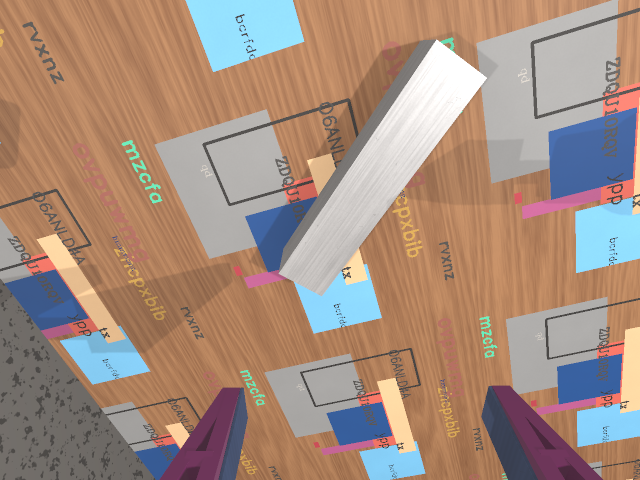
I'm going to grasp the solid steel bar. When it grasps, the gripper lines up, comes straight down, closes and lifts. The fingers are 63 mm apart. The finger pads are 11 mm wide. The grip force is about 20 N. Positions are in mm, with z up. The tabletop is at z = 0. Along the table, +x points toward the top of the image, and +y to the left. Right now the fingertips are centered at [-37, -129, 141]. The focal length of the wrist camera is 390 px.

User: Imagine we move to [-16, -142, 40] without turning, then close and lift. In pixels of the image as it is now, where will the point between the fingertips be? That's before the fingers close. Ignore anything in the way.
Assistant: [374, 196]

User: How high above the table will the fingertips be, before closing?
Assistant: 40 mm

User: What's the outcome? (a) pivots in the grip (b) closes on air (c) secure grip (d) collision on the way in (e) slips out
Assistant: b
